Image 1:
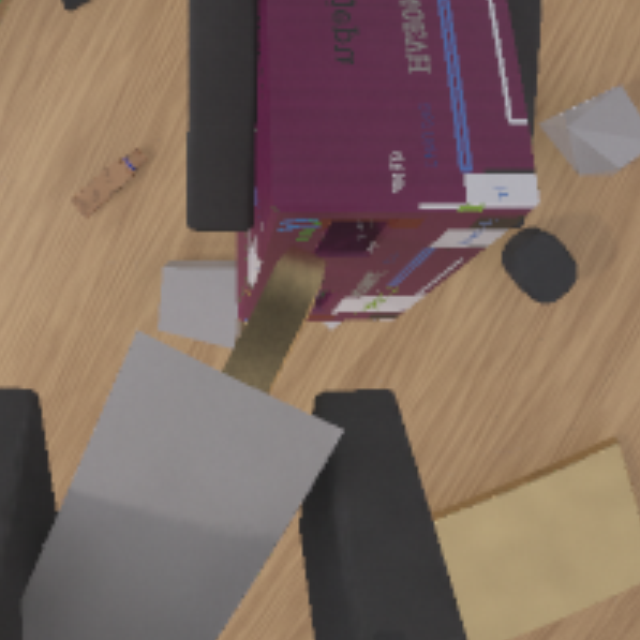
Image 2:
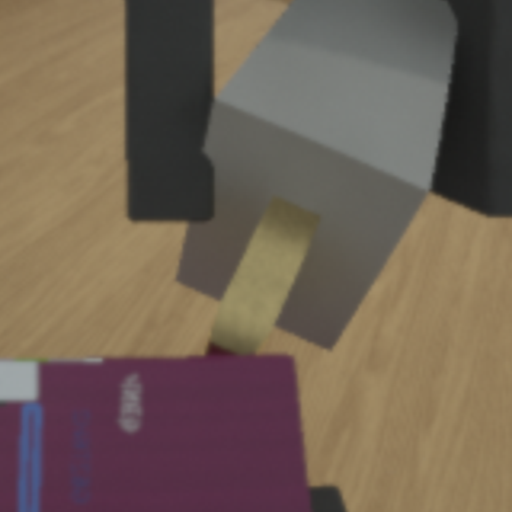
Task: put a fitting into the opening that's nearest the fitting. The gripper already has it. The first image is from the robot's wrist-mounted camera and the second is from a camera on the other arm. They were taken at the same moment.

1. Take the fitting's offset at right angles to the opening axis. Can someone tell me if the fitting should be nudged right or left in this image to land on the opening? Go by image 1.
It should be nudged right.
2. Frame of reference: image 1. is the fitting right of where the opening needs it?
no
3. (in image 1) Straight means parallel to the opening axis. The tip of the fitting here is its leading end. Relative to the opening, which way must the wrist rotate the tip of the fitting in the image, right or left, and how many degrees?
Left, 27 degrees
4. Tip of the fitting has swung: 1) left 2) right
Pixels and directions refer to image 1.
2
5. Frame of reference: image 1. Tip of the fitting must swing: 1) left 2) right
1
